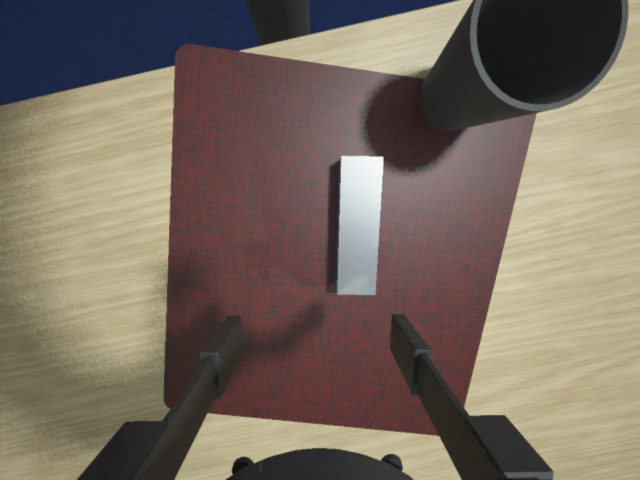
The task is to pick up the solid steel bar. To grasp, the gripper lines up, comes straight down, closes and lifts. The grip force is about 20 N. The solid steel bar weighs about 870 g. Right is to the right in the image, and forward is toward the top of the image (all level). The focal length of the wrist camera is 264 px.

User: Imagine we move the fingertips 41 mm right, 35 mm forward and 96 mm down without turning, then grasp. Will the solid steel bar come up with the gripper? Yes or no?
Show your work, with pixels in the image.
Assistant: Open fingertips: (311, 247) and (406, 246)
Their height above the table: 17 mm
Way in: clear.
The fingers overlap it by 7 mm from their tips.
Width at the pads: 36 mm
Once gripped, the pads press on it head-on.
Weight: about 870 g
Center of mass: (357, 227), 18 mm horizontally from the middle of where it's gripped
The pads can hold that.
Answer: Yes

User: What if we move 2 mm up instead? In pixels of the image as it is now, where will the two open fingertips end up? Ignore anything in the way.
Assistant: (241, 335) and (391, 333)

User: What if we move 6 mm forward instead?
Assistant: (241, 325) and (390, 323)
